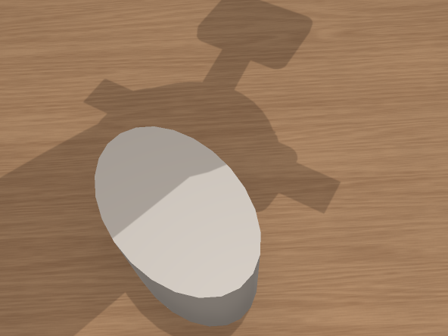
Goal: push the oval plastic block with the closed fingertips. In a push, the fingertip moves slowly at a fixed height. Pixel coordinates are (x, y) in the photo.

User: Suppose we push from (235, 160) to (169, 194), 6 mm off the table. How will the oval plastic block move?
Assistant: It slides, and turns counterclockwise by about 25° (seen from above).
